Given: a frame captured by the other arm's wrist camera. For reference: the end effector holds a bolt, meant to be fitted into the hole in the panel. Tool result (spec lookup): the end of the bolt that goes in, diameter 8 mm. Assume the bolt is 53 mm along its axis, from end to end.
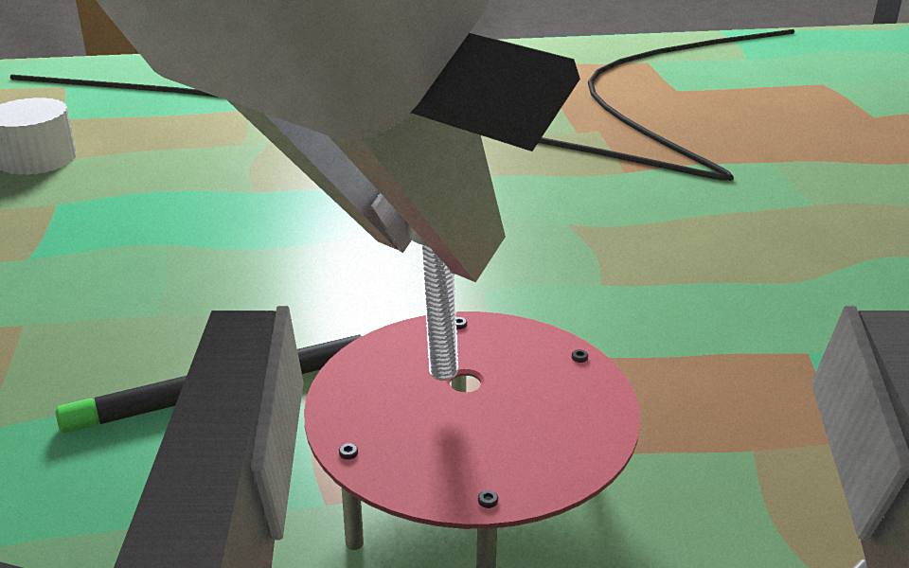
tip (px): x=443, y=372
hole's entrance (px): x=465, y=380
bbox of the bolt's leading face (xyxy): [430, 362, 457, 381]
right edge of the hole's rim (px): x=481, y=380
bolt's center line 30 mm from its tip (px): x=439, y=283
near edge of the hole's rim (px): x=465, y=390
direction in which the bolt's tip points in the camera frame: [0.03, 0.82, 0.58]
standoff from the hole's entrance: 9 mm
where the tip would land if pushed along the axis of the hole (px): x=443, y=397
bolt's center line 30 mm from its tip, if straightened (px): x=443, y=278
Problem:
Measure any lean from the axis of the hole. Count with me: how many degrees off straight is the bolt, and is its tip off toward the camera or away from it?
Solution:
4.1 degrees, away from the camera.
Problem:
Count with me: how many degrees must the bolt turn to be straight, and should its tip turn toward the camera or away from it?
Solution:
4.1 degrees, toward the camera.
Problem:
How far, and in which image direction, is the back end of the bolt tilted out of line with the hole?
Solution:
2.1° to the left
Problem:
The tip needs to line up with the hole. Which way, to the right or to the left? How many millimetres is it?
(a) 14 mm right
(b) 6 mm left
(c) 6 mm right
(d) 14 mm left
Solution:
c
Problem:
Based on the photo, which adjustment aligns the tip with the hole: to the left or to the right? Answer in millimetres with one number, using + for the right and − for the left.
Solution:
6
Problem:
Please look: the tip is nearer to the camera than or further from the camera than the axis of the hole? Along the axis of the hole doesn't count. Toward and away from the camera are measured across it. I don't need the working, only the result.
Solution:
nearer
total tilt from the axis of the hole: 4.6°
